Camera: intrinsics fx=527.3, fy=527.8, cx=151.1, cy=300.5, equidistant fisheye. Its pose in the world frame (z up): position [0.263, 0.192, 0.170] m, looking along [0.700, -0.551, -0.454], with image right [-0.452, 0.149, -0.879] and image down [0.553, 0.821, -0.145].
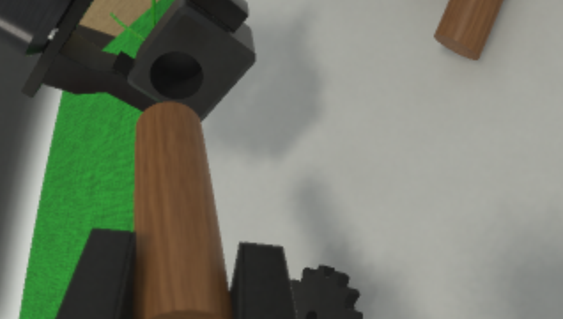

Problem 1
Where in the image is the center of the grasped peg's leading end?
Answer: (168, 130)
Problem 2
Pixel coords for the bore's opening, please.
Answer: (176, 75)
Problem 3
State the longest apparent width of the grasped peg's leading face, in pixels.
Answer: 67
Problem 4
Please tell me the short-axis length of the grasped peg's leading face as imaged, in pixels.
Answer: 56
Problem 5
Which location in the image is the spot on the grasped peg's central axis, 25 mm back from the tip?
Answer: (172, 180)
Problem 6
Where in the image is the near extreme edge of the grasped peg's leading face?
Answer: (173, 102)
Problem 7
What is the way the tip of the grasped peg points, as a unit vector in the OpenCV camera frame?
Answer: [-0.01, -0.75, 0.66]
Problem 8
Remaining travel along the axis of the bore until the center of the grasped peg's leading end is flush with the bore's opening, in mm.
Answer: 46.6 mm
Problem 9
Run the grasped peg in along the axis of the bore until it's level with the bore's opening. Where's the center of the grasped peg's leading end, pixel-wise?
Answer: (179, 69)
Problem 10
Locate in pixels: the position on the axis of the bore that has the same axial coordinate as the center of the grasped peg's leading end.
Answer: (164, 138)
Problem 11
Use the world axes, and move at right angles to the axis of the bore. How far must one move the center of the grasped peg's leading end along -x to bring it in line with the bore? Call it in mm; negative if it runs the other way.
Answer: -3.0
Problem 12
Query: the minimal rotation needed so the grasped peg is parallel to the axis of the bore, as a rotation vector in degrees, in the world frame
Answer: [7, 1, -3]
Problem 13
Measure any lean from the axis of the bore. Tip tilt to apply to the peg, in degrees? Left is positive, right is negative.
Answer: -7°
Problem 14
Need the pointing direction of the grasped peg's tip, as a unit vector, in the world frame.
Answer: [0.05, -0.98, -0.18]
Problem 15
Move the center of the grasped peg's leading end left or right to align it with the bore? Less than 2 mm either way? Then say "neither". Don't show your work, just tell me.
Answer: neither
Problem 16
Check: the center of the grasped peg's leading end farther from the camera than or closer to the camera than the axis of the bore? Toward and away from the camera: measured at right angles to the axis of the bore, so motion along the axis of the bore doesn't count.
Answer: Closer
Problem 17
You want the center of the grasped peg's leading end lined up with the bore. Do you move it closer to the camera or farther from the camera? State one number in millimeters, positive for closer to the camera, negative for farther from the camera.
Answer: -2.9
